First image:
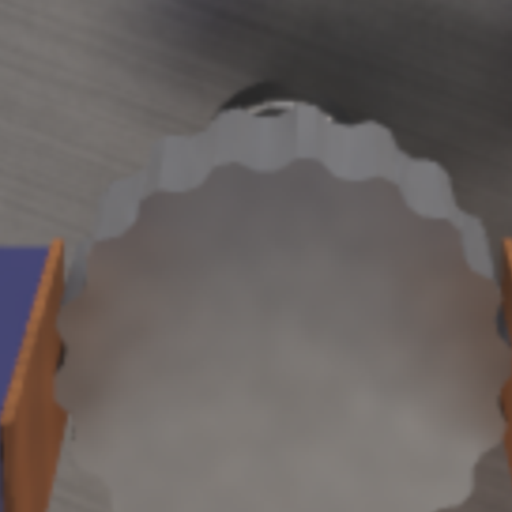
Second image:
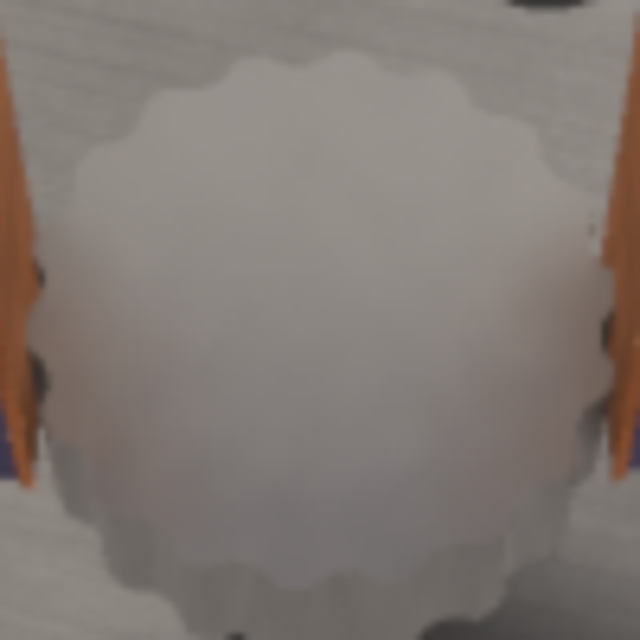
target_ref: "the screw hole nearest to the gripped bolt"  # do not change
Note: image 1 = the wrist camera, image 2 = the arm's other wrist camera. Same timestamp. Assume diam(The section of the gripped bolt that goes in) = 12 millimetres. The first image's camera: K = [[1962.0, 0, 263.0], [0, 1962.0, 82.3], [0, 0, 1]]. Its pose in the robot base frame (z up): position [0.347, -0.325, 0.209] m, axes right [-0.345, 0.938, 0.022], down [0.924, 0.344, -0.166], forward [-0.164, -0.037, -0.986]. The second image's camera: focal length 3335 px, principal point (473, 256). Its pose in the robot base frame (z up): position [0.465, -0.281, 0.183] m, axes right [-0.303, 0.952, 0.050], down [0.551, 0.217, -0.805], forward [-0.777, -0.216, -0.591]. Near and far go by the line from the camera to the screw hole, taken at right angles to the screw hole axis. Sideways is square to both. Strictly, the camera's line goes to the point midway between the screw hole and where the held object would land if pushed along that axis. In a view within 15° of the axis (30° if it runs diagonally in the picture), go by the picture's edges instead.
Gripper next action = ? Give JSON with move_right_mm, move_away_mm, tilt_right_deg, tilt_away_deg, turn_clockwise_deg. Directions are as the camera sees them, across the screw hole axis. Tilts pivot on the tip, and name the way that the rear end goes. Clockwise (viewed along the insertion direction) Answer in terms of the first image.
{"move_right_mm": -0.3, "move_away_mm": 0.1, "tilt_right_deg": -7, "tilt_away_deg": 3, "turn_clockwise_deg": 0}
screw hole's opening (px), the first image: (283, 156)
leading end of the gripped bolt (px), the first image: (282, 167)
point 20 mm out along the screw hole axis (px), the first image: (244, 250)
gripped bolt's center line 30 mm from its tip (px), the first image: (282, 326)
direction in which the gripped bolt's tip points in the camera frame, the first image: [0.01, -0.31, 0.95]
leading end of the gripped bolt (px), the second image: (325, 583)
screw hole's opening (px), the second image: (326, 598)
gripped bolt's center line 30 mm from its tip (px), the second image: (323, 371)
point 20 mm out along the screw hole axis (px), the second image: (272, 469)
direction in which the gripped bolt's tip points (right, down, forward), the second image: [-0.04, 0.44, 0.90]
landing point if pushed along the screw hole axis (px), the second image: (331, 598)
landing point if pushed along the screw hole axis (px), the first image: (287, 156)
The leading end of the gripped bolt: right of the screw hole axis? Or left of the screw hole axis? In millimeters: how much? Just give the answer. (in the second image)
right, 0.3 mm
